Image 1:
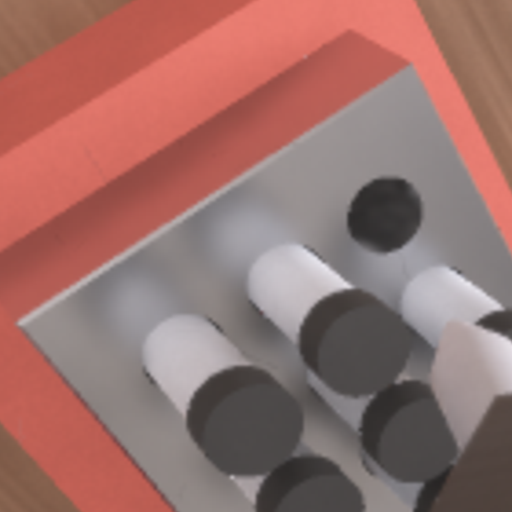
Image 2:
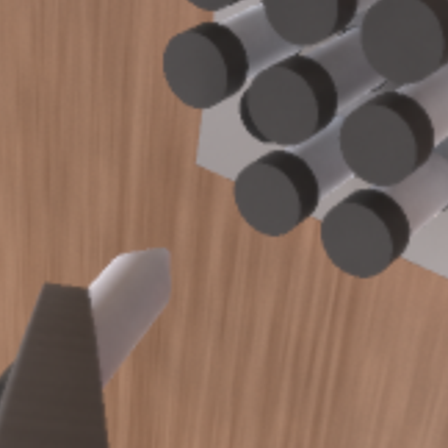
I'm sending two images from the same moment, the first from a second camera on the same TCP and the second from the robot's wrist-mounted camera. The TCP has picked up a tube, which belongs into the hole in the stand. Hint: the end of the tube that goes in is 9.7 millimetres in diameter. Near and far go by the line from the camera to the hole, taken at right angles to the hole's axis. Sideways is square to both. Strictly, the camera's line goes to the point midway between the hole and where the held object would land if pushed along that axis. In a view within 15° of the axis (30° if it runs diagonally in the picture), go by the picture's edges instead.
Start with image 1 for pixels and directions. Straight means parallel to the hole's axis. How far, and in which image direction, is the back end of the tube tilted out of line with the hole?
13° to the left
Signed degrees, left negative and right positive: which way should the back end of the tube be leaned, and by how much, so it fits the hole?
+13°
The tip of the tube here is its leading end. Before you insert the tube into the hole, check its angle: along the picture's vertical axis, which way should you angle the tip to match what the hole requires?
Down
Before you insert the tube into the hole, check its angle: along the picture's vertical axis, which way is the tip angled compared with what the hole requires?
Up
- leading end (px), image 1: (454, 328)
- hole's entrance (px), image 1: (385, 215)
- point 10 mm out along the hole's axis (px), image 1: (419, 240)
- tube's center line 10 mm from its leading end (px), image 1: (479, 378)
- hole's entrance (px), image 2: (265, 114)
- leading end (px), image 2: (162, 254)
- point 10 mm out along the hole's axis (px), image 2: (232, 133)
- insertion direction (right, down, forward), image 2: [0.58, -0.42, 0.69]
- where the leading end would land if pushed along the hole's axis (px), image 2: (300, 161)
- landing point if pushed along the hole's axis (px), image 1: (312, 216)
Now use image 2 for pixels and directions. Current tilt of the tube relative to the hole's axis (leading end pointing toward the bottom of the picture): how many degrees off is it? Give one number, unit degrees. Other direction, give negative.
-10
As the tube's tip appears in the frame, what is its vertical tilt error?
Tip tilted up
